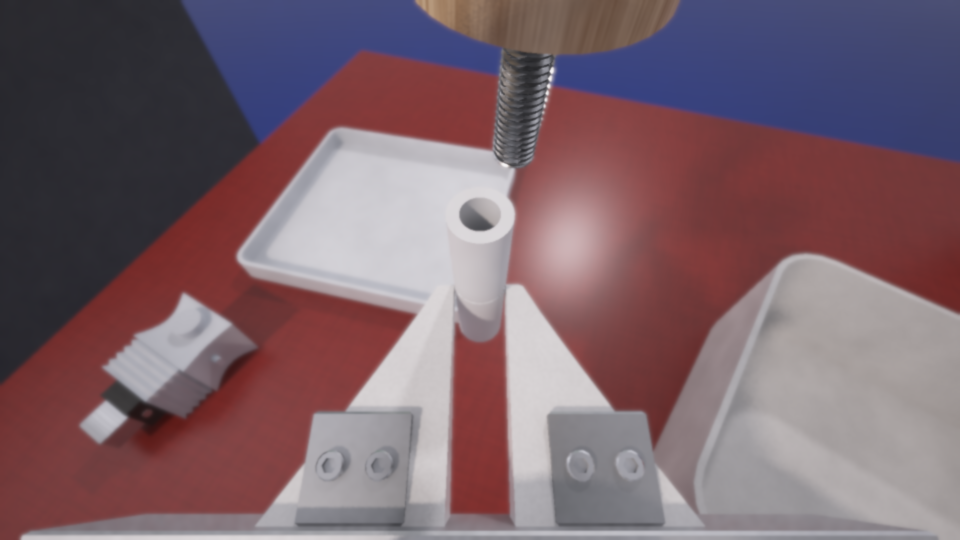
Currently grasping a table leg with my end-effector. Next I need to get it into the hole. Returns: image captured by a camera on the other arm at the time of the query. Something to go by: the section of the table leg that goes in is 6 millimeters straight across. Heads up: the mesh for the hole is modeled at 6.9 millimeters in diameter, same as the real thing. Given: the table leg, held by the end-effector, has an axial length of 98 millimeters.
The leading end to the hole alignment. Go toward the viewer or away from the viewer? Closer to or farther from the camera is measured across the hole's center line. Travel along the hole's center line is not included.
toward
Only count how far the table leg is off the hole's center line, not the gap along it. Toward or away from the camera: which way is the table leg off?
Away from the camera
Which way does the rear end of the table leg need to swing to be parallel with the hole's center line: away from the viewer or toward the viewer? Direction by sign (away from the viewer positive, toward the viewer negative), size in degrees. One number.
-1
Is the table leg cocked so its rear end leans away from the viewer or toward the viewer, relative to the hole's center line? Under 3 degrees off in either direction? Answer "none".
none
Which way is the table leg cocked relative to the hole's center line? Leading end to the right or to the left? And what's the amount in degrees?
2 degrees left
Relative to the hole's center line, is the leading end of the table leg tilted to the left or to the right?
left
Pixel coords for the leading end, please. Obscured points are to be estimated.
(513, 154)
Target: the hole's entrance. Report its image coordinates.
(479, 214)
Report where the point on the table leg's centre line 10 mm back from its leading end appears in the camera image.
(522, 90)
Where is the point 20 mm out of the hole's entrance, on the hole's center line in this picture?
(479, 111)
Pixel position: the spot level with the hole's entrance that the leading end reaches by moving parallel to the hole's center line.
(508, 202)
